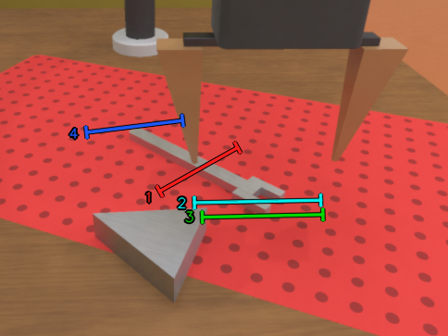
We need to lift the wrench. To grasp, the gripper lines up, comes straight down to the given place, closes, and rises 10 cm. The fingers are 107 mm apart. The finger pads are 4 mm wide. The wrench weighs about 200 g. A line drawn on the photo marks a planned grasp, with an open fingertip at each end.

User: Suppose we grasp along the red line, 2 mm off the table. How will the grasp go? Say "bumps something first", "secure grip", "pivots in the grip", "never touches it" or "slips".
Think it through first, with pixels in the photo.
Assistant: Open fingertips: [159, 191] and [237, 147]
Way in: clear.
The fingers overlap it by 6 mm from their tips.
Width at the pads: 14 mm
Once gripped, the pads press on it about 5° from head-on.
Weight: about 200 g
Center of mass: [202, 167], 2 mm horizontally from the middle of where it's gripped
The pads can hold that.
Answer: secure grip
